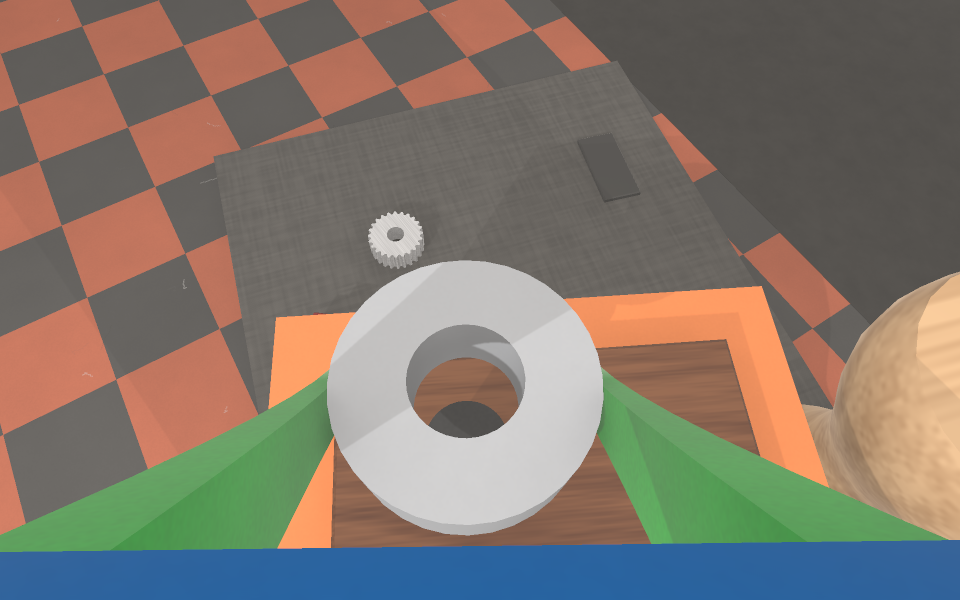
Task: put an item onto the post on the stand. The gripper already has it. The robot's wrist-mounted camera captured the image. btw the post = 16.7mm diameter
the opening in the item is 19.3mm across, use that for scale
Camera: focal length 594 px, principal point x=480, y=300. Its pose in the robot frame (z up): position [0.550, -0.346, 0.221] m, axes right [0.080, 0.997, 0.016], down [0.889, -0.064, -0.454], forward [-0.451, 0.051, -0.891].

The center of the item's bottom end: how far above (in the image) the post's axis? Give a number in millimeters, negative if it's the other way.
4

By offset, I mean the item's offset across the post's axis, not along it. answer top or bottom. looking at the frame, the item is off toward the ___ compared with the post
top

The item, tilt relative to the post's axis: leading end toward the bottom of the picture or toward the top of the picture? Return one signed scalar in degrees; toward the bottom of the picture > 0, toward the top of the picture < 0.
0

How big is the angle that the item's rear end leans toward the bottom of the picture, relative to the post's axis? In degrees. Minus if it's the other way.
0

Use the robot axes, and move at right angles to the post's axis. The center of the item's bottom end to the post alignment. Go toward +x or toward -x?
+x

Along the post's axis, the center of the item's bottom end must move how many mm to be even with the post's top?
Can't tell exactly when looking along the axis: probably 9 to 22 mm. A look from the side would settle it.
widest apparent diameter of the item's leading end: 242 px
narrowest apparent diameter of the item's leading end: 234 px
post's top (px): x=466, y=441

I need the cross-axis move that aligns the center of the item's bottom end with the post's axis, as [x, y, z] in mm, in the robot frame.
[3.7, -0.2, 0.0]

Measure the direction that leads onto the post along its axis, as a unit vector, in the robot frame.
[0.00, 0.00, -1.00]
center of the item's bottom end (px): x=466, y=406
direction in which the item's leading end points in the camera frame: [-0.02, 0.45, 0.89]

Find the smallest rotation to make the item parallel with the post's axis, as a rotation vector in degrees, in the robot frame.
[0, 0, 0]
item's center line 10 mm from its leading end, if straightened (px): x=465, y=388
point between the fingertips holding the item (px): x=466, y=383
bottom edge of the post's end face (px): x=466, y=484
